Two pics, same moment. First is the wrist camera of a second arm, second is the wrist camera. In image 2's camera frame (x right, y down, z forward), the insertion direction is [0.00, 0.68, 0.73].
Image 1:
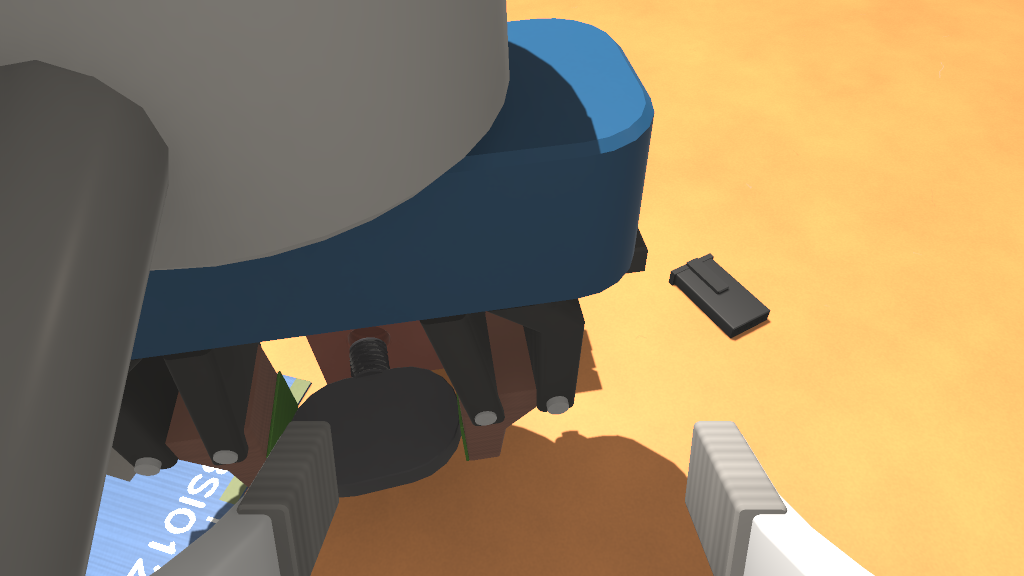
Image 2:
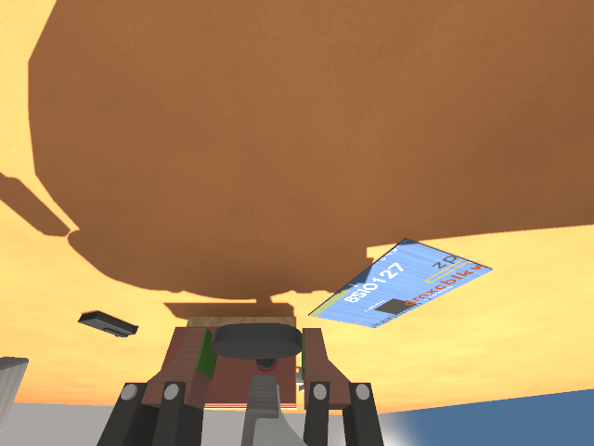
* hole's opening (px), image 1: (369, 340)
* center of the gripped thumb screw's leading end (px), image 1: (368, 348)
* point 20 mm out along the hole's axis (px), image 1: (368, 403)
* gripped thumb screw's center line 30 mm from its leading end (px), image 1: (379, 449)
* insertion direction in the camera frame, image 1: [-0.15, -0.72, 0.68]
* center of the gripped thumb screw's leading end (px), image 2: (267, 358)
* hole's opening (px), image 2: (267, 359)
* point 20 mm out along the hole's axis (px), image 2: (263, 348)
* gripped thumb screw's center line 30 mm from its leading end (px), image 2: (254, 338)
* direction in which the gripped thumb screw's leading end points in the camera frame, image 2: [0.09, 0.71, 0.70]
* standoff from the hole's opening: 2.6 mm
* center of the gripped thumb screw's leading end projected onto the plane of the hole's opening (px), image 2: (267, 359)
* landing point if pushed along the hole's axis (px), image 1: (368, 340)
